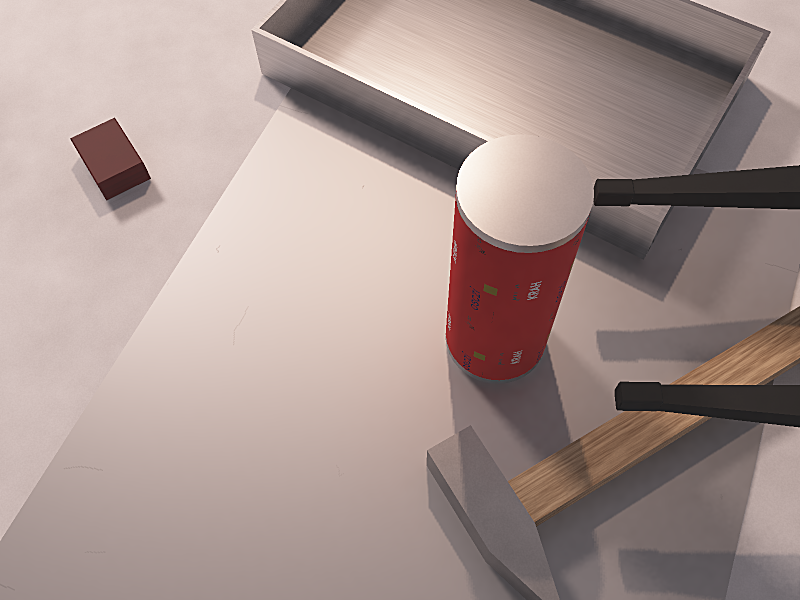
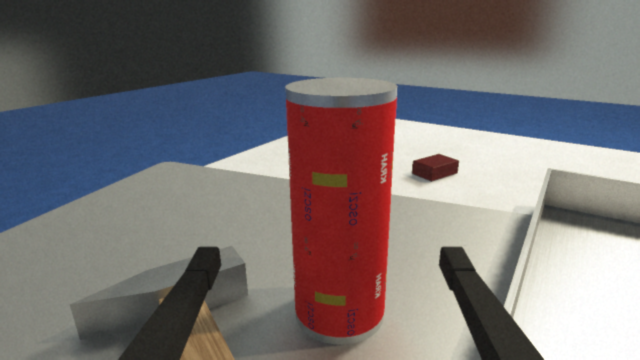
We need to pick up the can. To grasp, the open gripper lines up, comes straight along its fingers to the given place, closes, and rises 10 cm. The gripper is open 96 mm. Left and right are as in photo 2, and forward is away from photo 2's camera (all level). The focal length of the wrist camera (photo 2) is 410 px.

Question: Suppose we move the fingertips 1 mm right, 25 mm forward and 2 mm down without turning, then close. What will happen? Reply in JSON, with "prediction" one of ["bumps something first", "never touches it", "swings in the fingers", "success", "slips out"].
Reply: {"prediction": "slips out"}
